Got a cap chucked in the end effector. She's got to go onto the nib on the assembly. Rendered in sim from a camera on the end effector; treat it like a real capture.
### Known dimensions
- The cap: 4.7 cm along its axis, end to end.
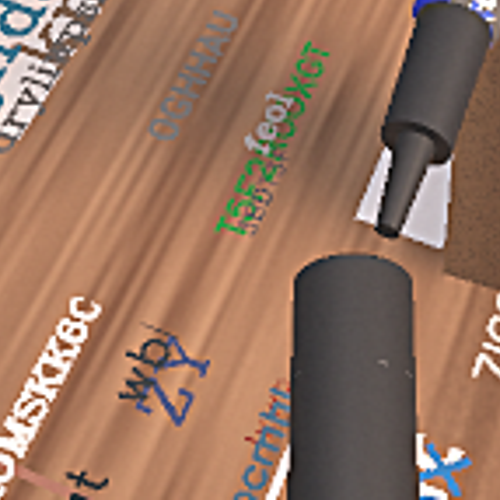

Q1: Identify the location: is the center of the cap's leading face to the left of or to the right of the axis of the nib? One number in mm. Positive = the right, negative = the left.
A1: -1.4
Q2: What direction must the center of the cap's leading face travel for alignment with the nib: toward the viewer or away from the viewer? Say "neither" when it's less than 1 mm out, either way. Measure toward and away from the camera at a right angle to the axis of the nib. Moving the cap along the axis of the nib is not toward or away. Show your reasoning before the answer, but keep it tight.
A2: Leading end at (353, 281), nib at (386, 231)
Gap along the axis ≈ 3.8 mm
Pushed straight on, it lands at (366, 241)
Its miss has a component of 17.1 px away from the viewer
Scale that way ≈ 5.51 px/mm
Offset = 17.1 / 5.51 = 3.1 mm
So: toward
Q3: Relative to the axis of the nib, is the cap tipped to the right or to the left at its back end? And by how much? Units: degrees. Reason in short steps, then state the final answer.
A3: Leading end at (353, 281)
10 mm back along its center line: (353, 397)
If it were straight, that would be at (315, 391)
The difference has a component of 37.6 px to the right
At about 12.21 px/mm, that's 37.6 / 12.21 = 3.1 mm
Its back end leans asin(3.1 / 10) = 18° that way, so its leading end points to the left
So: right, 18°
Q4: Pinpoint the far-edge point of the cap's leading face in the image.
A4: (344, 308)
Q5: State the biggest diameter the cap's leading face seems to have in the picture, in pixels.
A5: 118 px
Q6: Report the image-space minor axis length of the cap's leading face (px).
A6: 57 px
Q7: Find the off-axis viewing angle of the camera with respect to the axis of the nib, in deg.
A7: 62°
